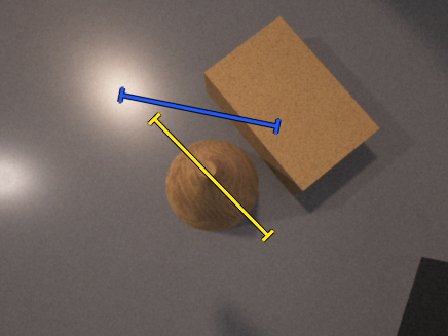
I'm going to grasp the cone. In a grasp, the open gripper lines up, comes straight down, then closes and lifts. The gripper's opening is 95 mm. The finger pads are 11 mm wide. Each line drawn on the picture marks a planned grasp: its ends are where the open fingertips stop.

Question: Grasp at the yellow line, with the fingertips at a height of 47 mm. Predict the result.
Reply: It's held firmly, and lifts cleanly.
